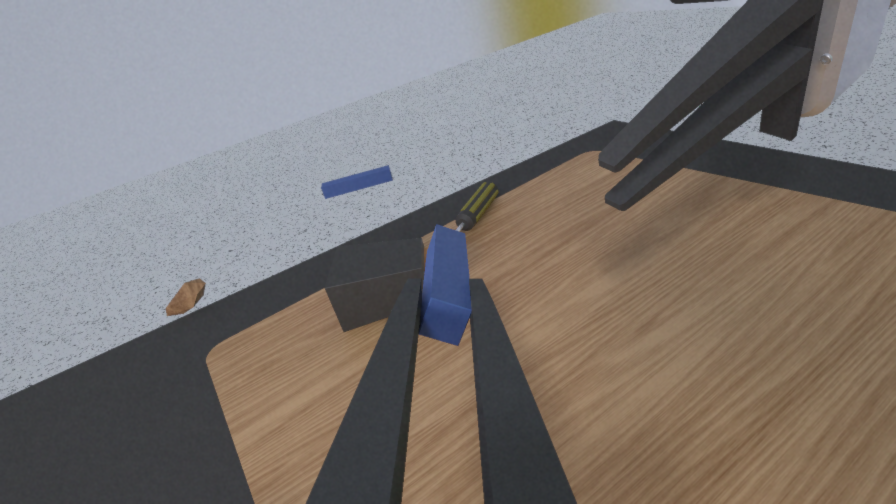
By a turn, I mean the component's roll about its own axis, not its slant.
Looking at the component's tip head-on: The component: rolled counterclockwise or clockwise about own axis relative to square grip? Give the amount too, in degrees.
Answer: counterclockwise, 19 degrees
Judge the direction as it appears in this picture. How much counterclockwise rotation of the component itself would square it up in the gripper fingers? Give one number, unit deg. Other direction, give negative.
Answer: 19
